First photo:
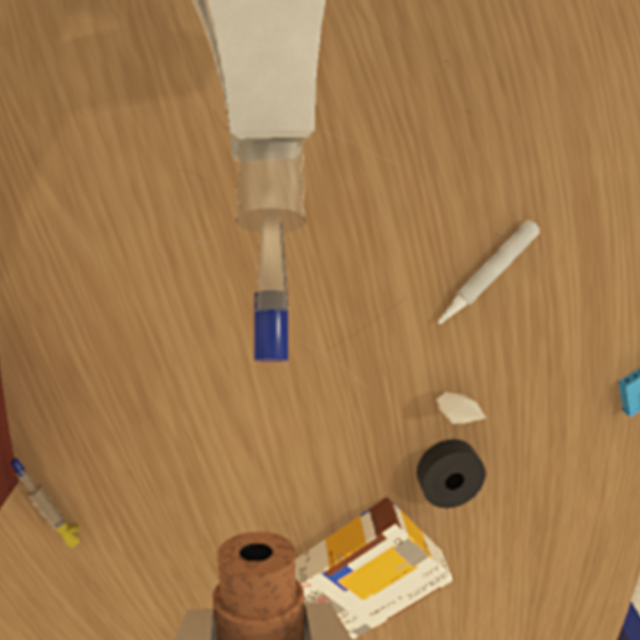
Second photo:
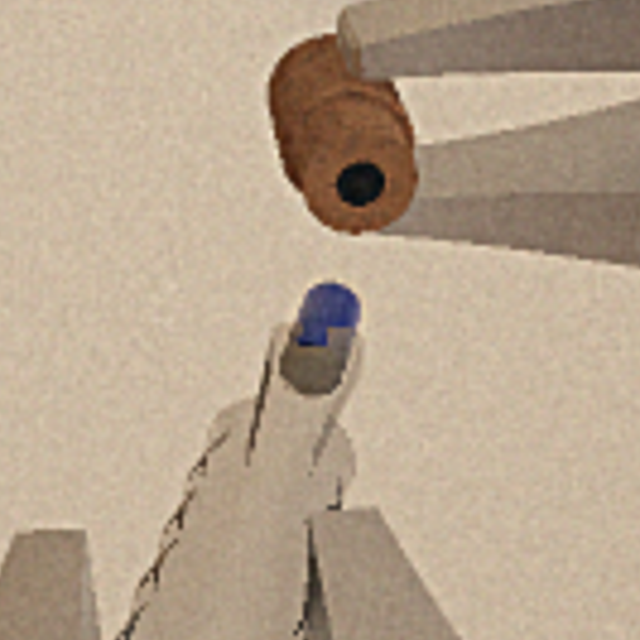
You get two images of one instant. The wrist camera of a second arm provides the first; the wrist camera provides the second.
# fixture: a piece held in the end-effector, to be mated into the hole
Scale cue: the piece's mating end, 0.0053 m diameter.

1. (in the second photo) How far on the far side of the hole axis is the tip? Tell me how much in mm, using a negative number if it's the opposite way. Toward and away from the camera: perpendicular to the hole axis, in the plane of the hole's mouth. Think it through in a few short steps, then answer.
The second photo: tip at (332, 307), hole at (360, 184)
The first photo: tip at (271, 360), hole at (256, 552)
Let g be the gap along the axis, d the offset away from the second photo's camera, and s the offset to the right in the second photo
s ≈ -6.0 mm
In the second photo it looks 9.3 mm out along the axis: 0.49 g + 0.87 d + 0.04 s = 9.3
In the first photo it looks 28.1 mm out along the axis: 0.83 g - 0.14 d - 0.55 s = 28.1
Solving: g = 29.0 mm, d = -5.4 mm
Final answer: -5.4

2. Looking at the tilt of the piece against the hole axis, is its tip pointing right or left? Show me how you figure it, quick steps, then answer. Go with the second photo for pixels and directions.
Tip at (332, 307)
30 mm back along its center line: (256, 522)
If it were straight, that would be at (391, 540)
The difference has a component of 123.2 px left
At about 14.77 px/mm, that's 123.2 / 14.77 = 8.3 mm
Its tail end leans asin(8.3 / 30) = 16° that way, so its tip points right
Final answer: Right

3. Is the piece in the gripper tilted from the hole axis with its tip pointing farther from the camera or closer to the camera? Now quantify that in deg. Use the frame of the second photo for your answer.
Farther, 7°
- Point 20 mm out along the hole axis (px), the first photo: (250, 435)
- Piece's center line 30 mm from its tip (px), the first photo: (270, 179)
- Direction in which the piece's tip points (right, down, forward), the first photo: [0.00, 1.00, 0.01]
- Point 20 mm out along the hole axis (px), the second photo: (393, 281)
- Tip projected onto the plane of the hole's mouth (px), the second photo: (294, 158)
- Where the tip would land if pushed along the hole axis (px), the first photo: (276, 527)
